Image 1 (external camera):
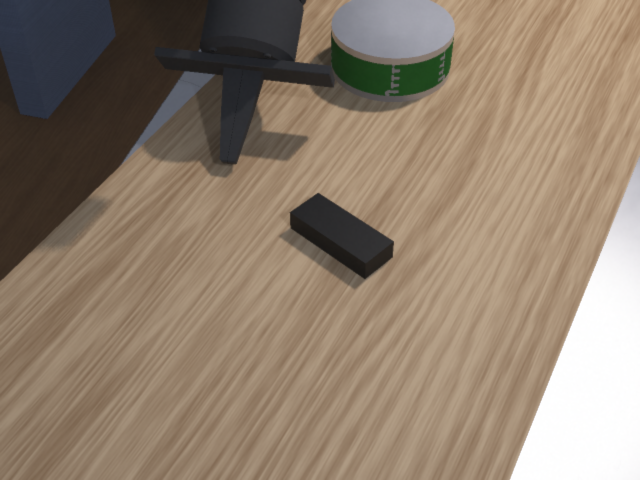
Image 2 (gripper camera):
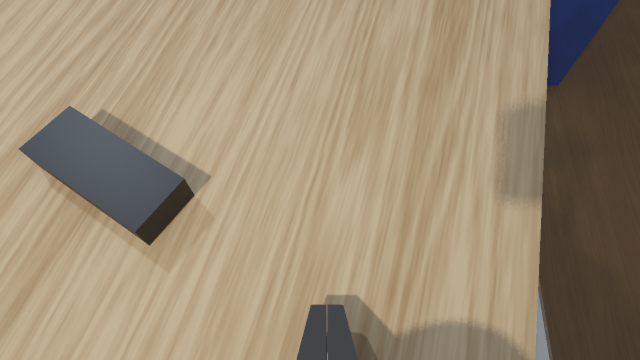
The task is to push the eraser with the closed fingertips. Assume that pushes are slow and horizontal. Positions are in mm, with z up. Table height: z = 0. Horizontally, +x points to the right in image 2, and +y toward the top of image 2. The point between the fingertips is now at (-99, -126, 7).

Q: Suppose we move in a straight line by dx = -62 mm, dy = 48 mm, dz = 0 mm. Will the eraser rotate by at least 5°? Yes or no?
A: Yes
